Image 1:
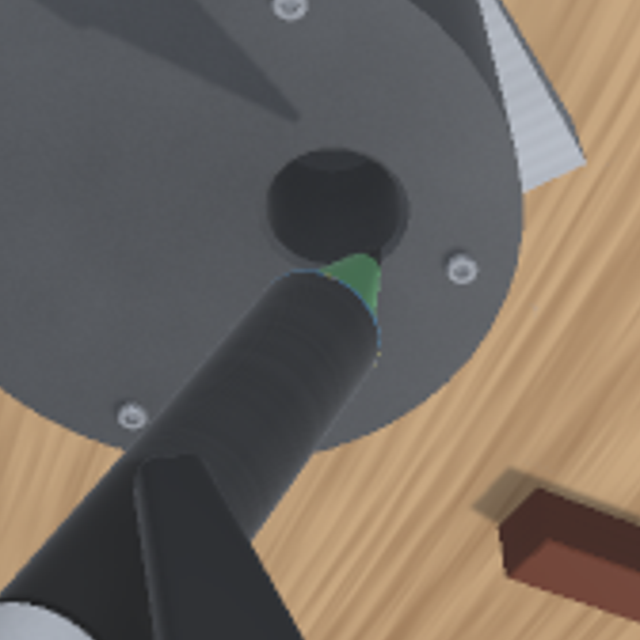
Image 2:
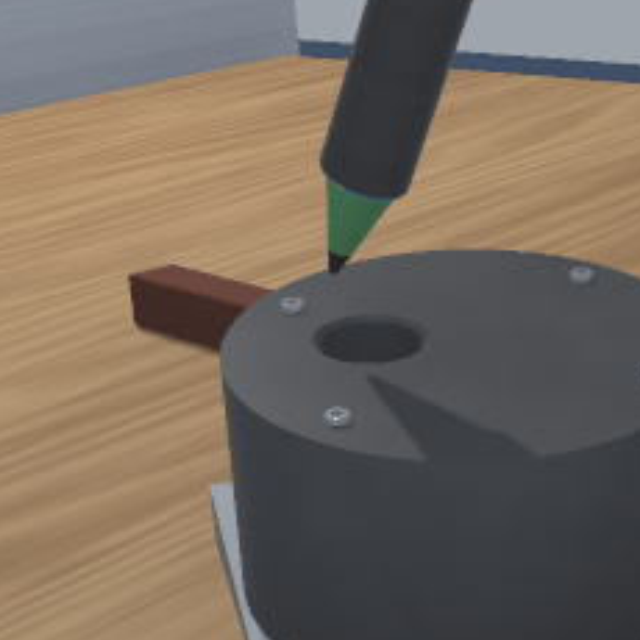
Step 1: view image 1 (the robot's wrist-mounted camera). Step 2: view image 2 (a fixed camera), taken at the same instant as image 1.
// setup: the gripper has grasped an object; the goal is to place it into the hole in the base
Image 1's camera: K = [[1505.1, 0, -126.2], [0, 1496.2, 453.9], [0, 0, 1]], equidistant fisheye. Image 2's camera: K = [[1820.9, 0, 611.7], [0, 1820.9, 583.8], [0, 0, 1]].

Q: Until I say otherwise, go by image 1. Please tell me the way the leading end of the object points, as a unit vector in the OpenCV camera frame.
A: [0.58, -0.53, 0.62]

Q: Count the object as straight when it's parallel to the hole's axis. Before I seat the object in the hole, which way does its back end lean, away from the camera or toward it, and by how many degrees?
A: Toward the camera, by 6.7 degrees.

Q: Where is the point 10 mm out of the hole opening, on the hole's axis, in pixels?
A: (334, 253)

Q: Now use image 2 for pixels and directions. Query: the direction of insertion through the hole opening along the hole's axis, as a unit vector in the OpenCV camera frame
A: [-0.02, 0.84, 0.54]

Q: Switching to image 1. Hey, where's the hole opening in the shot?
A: (333, 212)

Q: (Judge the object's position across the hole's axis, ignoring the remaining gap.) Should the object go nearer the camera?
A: No

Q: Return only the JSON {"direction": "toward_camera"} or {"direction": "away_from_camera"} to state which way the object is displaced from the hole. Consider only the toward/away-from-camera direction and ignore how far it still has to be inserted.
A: {"direction": "toward_camera"}

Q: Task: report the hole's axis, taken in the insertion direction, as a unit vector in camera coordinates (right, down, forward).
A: [0.23, -0.66, 0.71]

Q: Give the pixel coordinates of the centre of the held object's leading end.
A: (376, 252)

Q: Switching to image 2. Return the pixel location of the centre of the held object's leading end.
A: (333, 272)

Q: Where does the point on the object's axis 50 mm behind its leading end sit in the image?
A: (412, 21)

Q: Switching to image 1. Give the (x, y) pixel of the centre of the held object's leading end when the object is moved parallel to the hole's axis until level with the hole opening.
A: (373, 198)

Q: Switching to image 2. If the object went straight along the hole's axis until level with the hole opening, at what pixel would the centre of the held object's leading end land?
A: (337, 340)

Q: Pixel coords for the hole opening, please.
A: (370, 338)

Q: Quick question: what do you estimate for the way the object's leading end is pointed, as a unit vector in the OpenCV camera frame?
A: [-0.35, 0.68, 0.64]

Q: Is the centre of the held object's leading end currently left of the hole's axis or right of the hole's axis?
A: Left

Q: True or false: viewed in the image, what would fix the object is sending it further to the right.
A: True
